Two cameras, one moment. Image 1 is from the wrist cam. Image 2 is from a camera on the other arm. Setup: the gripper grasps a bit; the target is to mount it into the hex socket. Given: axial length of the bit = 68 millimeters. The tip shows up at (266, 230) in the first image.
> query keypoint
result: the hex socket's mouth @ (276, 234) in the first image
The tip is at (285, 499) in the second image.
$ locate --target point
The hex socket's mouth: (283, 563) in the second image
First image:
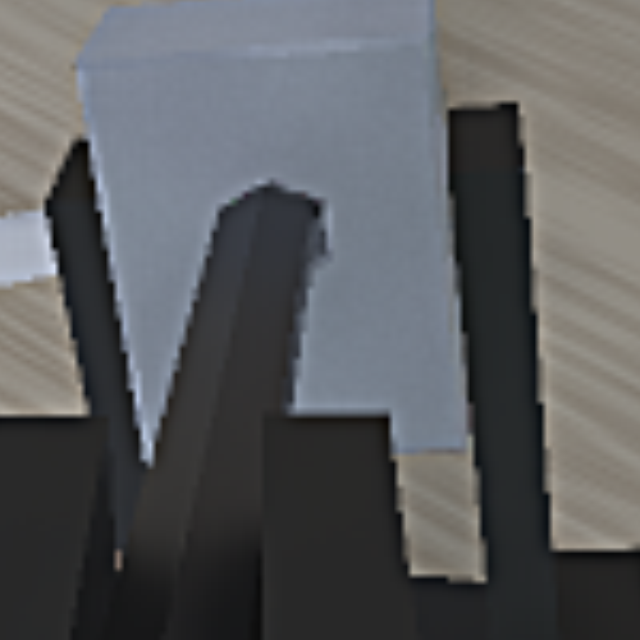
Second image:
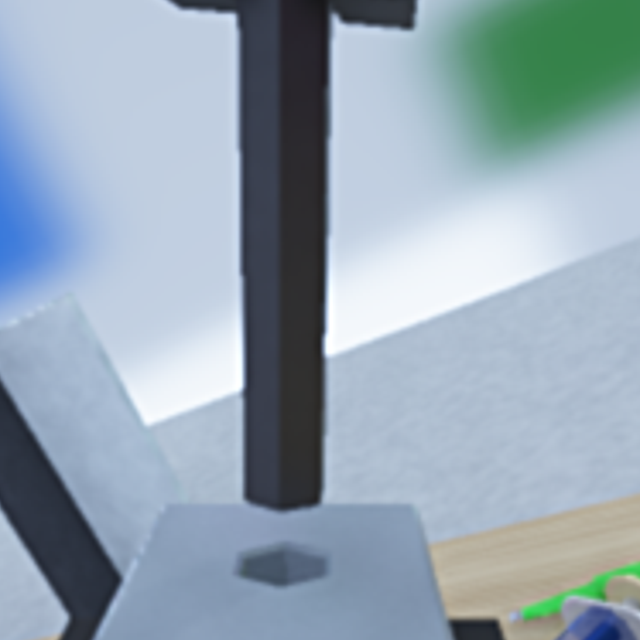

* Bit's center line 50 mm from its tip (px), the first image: (189, 610)
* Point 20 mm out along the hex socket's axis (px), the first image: (251, 348)
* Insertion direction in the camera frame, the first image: [0.10, -0.38, 0.92]
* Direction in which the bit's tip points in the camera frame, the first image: [0.09, -0.37, 0.93]
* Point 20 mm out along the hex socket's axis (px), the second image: (280, 365)
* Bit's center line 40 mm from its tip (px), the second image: (286, 64)
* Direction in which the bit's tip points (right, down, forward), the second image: [-0.02, 0.95, 0.31]
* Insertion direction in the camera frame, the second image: [0.00, 0.95, 0.32]
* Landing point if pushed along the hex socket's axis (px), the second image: (286, 550)
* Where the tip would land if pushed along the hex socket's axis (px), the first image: (272, 202)

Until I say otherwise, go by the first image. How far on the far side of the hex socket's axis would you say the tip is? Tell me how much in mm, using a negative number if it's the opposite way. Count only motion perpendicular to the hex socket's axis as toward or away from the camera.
-2.9

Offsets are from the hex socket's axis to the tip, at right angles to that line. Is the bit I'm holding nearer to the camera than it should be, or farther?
It's nearer than it should be.

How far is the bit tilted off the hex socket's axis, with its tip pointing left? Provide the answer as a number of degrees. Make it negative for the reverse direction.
1

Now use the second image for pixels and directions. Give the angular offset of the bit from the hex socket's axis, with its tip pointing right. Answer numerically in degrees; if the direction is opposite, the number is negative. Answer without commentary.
-1
